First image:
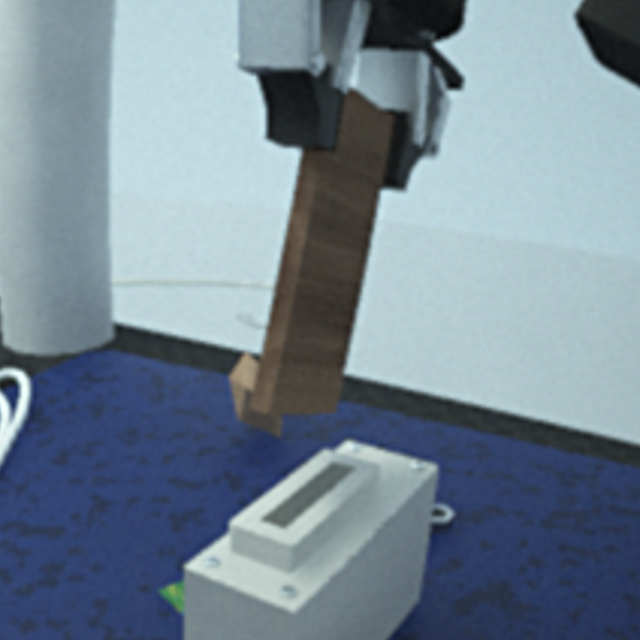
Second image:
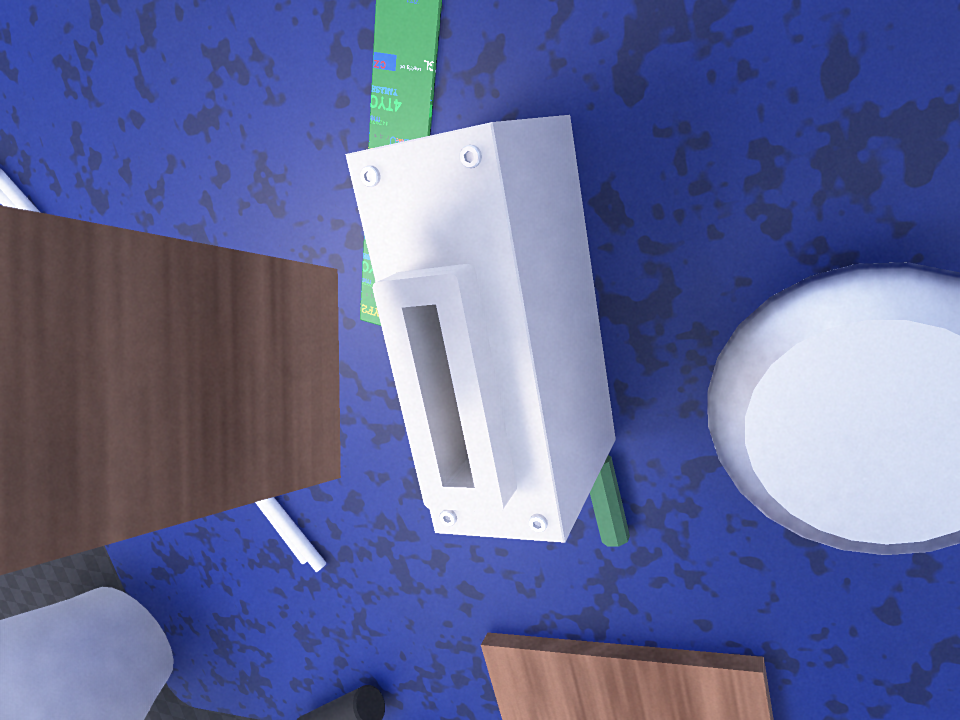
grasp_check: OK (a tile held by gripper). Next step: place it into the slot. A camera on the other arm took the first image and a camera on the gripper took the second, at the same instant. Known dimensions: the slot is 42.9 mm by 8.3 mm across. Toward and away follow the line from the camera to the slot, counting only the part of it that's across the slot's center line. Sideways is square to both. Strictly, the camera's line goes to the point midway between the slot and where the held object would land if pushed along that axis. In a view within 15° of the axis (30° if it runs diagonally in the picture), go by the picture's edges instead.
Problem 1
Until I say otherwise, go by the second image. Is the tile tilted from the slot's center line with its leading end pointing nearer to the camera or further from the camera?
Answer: Further
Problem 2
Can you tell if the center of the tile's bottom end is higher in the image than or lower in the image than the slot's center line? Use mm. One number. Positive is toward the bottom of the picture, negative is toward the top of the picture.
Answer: -18.6
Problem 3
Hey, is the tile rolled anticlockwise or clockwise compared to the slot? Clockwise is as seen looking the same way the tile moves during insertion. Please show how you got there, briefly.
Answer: Across its leading end, its midline runs from [324, 270] to [327, 476]
Matched to the slot, that would run from [321, 270] to [330, 476]
So it's rolled about 2° clockwise
Answer: Clockwise
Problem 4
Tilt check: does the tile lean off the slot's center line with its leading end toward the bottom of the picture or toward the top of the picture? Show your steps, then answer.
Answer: Leading end at [325, 373]
50 mm back along its center line: [91, 384]
If it were straight, that would be at [110, 504]
The difference has a component of 105.1 px toward the top of the picture
At about 7.55 px/mm, that's 105.1 / 7.55 = 13.9 mm
Its back end leans asin(13.9 / 50) = 16° that way, so its leading end points toward the bottom of the picture
Answer: Down
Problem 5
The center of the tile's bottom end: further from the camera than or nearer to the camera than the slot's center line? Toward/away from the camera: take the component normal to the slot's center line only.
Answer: Further
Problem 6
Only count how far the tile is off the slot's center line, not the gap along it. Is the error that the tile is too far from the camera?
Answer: Yes
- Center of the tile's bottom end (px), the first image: [294, 411]
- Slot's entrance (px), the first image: [310, 492]
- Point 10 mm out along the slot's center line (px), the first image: [312, 461]
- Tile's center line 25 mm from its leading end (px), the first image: [312, 330]
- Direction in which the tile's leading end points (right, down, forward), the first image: [-0.19, 0.97, 0.12]
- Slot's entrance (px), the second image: [439, 400]
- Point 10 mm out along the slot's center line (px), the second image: [417, 419]
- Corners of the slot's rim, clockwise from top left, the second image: [401, 307], [435, 304], [474, 488], [442, 486]
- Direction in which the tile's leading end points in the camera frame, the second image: [0.41, -0.01, 0.91]
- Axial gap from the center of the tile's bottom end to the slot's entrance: 17.1 mm
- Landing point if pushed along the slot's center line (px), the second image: [371, 346]
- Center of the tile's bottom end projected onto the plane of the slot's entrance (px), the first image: [292, 462]
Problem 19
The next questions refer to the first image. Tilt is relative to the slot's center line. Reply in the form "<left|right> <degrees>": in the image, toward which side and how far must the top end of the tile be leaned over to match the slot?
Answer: left 10
